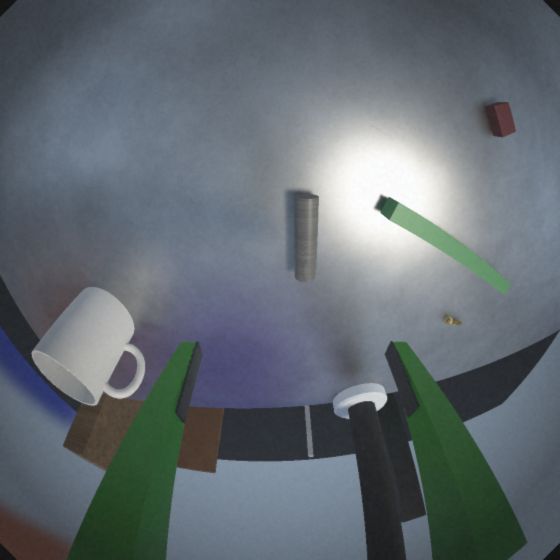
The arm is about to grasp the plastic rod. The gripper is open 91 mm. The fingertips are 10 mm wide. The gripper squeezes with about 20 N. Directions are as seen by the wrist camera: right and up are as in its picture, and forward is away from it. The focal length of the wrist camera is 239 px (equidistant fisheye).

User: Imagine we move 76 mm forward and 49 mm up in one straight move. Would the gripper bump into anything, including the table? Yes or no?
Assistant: No

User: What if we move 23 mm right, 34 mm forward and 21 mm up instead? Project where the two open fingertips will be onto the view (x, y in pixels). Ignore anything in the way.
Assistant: (255, 298) and (397, 299)

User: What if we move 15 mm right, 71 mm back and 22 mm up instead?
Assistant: (147, 340) and (535, 323)

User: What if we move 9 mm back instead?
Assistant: (195, 353) and (394, 352)

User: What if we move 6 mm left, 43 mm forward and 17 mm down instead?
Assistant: (213, 354) and (349, 355)

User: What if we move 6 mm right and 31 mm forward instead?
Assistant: (226, 334) and (374, 333)

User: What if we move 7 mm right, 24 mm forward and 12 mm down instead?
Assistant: (226, 357) and (378, 355)

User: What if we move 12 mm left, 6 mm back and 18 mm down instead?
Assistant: (178, 385) and (366, 388)

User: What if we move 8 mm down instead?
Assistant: (202, 363) and (385, 362)
